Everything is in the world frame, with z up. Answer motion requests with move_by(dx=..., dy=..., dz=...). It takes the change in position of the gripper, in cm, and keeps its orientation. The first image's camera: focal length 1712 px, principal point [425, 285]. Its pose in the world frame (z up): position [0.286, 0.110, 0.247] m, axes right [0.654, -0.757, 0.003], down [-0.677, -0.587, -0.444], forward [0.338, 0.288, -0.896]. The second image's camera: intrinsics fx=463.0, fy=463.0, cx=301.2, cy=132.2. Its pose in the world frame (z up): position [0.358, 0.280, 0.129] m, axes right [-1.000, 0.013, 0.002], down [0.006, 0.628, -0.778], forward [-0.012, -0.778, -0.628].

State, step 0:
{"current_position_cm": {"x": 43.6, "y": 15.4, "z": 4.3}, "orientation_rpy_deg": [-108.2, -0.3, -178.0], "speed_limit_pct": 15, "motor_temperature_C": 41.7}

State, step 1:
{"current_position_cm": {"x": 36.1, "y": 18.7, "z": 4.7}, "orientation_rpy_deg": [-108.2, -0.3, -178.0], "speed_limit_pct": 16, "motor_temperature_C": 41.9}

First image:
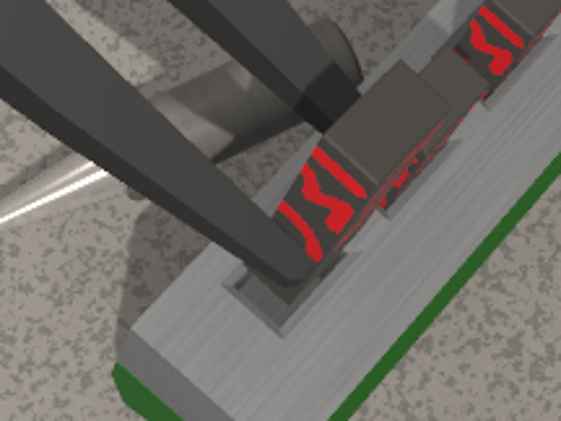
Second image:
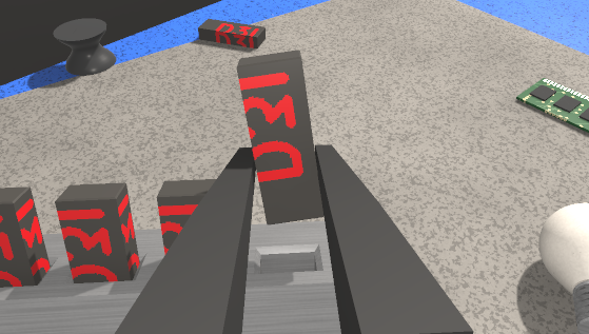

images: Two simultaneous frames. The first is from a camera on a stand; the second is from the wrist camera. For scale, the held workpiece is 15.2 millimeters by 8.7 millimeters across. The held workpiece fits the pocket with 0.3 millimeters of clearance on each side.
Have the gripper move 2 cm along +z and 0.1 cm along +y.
move_by(dx=0.0, dy=0.1, dz=2.0)
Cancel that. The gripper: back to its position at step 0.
move_by(dx=7.5, dy=-3.3, dz=-0.4)
